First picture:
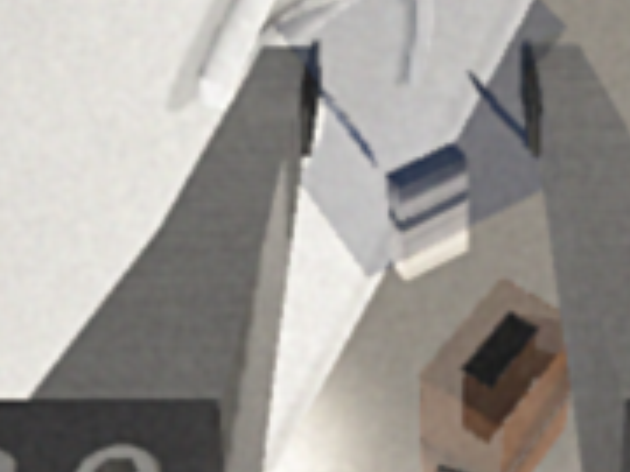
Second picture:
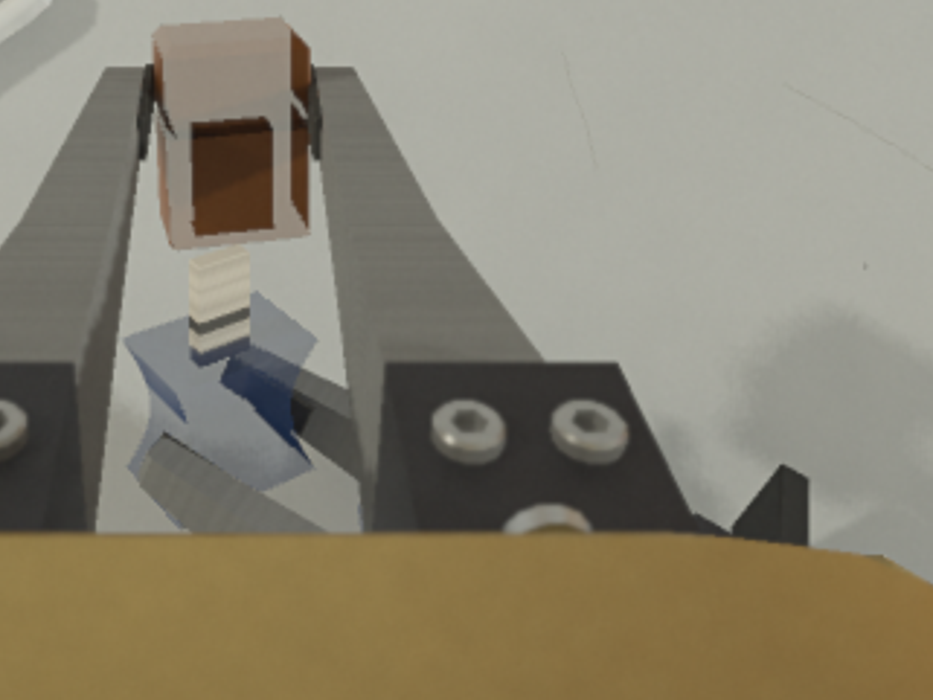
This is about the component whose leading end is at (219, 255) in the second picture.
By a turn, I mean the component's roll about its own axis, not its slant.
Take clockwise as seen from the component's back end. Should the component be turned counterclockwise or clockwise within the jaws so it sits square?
Clockwise
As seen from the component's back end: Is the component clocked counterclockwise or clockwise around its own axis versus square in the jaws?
Counterclockwise
